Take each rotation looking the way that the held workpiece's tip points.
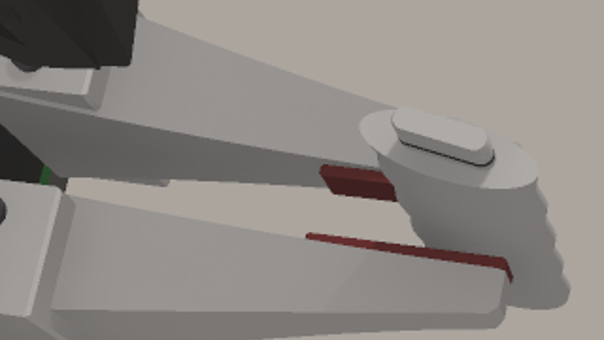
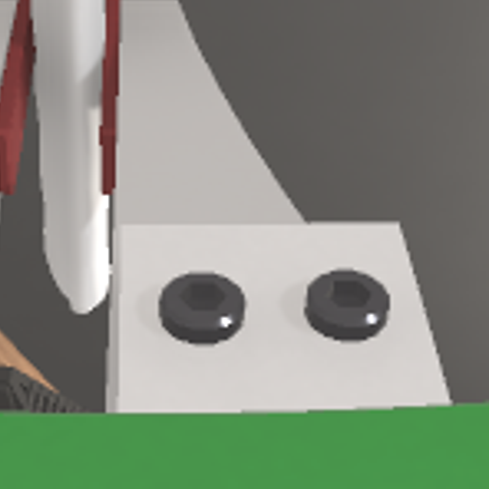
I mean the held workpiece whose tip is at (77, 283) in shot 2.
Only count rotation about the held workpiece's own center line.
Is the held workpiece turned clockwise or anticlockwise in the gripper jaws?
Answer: anticlockwise

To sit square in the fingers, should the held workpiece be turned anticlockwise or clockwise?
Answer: clockwise

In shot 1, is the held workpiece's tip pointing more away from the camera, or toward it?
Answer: toward
